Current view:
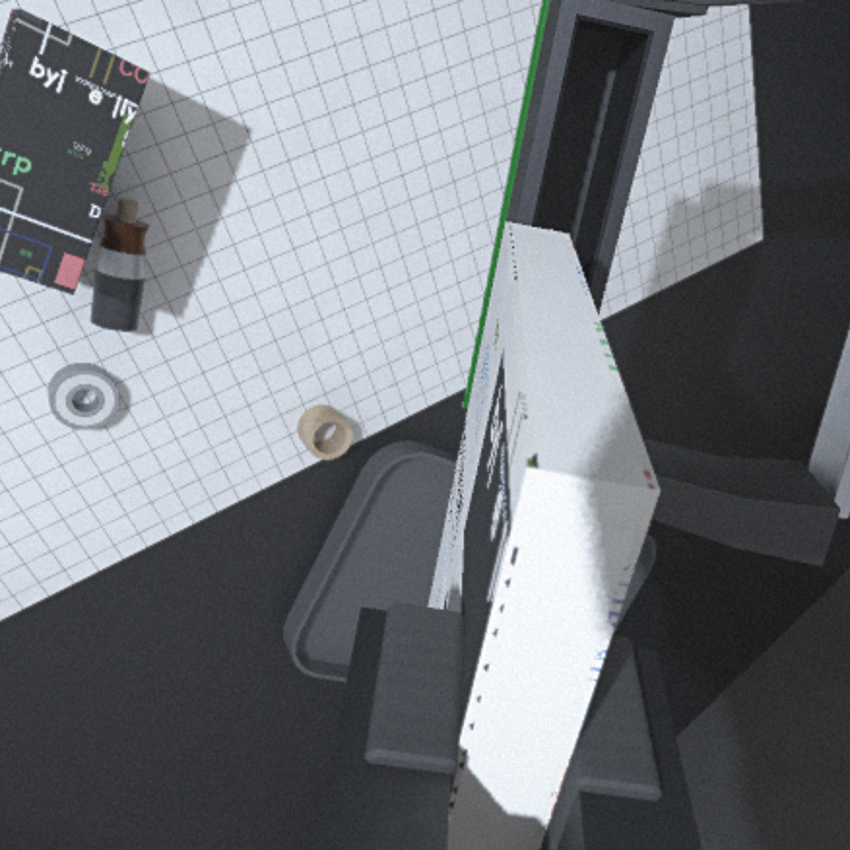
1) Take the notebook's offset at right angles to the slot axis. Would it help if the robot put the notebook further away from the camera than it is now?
No
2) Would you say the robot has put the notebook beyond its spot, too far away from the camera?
Yes
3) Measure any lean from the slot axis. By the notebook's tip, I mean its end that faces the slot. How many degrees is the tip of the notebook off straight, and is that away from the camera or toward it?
2°, toward the camera
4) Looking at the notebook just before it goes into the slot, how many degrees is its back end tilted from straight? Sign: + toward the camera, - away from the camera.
-2°
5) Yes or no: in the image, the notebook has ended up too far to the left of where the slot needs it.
Yes
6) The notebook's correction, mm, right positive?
20.5 mm
